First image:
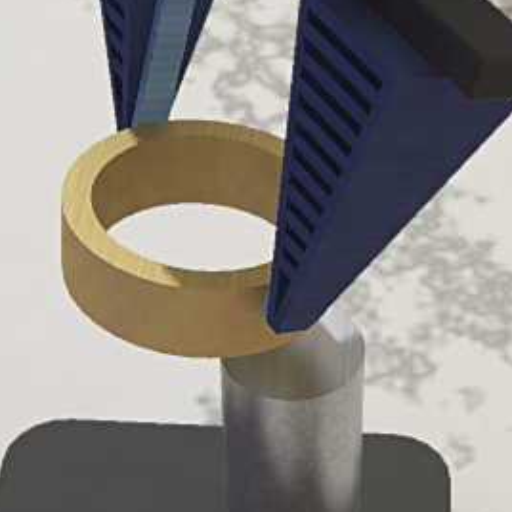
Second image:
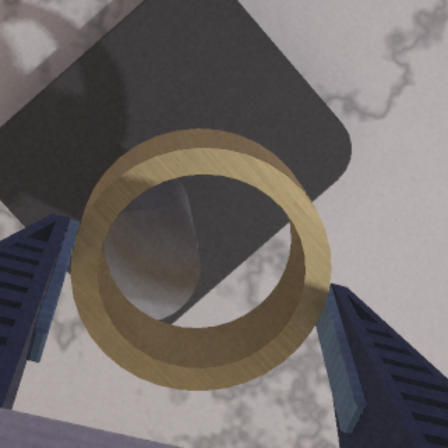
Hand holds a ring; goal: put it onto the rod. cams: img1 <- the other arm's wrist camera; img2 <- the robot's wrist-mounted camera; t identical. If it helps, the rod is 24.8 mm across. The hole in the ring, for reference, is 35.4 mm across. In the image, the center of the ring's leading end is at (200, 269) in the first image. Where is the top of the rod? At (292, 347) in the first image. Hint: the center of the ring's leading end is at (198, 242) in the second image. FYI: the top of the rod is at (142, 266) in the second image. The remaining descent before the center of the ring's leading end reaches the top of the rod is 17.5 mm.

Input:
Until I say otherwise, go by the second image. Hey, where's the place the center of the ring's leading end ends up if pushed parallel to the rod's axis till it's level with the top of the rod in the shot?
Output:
(193, 219)
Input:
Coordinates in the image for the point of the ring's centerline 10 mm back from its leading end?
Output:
(201, 264)
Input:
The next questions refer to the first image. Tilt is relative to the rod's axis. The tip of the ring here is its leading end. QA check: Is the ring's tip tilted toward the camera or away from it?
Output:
The tip is tilted 4° toward the camera.
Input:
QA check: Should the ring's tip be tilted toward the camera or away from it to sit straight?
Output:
The tip should be tilted 4° away from the camera.
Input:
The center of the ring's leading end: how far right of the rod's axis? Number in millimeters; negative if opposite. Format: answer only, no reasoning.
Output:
-14.7
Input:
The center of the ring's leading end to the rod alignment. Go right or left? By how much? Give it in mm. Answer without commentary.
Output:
right, 14.7 mm
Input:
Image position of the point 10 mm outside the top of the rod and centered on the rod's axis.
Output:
(292, 305)
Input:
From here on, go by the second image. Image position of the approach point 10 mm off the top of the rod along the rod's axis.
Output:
(141, 281)
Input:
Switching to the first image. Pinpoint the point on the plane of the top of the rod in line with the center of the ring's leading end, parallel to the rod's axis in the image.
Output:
(205, 345)
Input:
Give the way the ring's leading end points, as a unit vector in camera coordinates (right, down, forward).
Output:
[-0.13, 0.72, 0.69]
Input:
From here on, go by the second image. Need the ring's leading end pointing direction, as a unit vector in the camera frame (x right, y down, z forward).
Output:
[-0.05, -0.21, 0.98]
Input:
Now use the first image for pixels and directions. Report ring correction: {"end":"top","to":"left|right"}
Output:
{"end":"top","to":"left"}
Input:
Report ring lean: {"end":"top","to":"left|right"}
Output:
{"end":"top","to":"right"}
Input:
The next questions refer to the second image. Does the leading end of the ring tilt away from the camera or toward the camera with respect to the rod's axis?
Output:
toward
